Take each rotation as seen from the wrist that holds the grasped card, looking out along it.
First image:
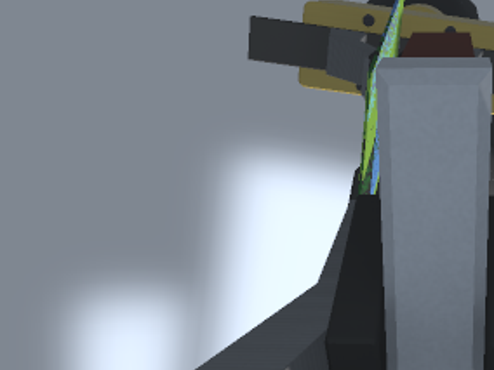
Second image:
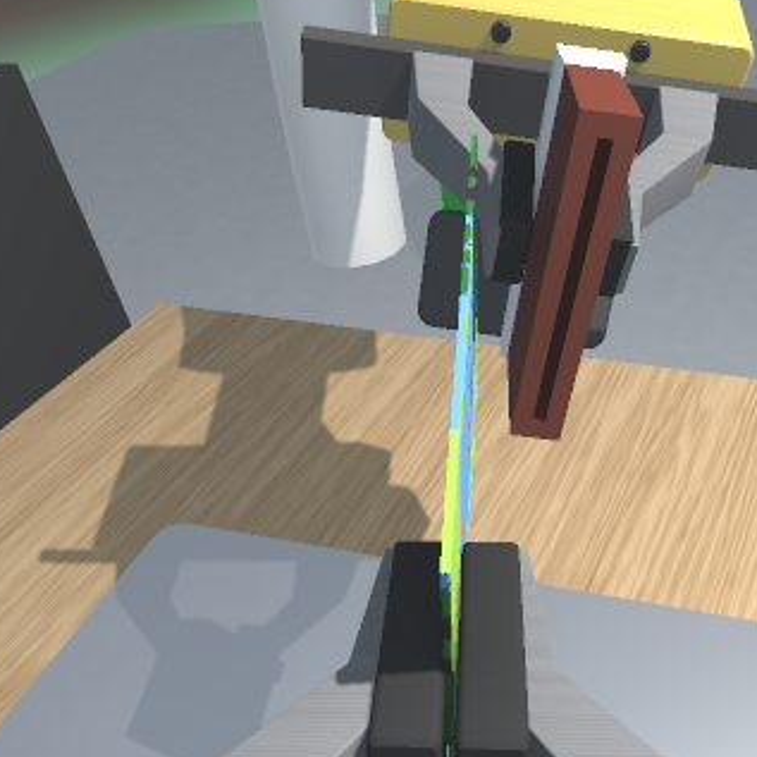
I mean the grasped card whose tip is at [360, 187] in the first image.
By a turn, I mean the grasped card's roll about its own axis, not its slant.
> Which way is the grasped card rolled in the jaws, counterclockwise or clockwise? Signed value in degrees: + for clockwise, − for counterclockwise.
0
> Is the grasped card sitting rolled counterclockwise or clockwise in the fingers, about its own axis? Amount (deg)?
0°
